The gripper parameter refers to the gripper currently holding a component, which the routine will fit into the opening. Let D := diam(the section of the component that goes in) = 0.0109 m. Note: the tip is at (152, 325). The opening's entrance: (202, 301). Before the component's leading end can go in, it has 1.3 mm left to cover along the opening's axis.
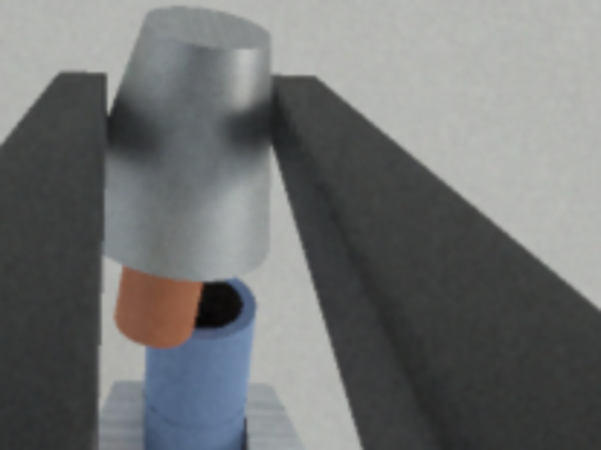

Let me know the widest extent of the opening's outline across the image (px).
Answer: 83 px
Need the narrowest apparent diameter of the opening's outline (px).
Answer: 54 px
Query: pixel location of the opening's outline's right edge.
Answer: (243, 304)
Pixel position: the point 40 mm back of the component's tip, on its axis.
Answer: (203, 52)
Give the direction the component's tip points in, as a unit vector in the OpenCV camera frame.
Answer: [-0.14, 0.93, 0.35]
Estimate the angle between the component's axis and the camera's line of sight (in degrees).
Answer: 57 degrees
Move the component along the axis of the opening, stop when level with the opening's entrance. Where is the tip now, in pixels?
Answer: (152, 332)
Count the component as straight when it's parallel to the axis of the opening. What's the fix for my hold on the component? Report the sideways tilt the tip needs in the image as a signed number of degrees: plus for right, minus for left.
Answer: 6°
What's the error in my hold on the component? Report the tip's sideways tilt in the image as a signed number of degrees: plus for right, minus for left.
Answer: -6°
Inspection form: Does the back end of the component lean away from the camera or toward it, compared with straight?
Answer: The back end leans 9° away from the camera.
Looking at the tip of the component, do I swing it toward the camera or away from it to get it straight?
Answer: Away
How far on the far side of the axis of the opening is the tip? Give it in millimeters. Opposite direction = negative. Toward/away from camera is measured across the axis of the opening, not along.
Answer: -7.3
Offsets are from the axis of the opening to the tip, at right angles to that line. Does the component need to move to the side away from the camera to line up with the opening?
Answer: Yes
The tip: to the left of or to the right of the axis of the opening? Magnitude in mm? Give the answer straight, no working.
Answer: Left, 6.7 mm
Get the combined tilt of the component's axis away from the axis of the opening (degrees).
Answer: 11 degrees
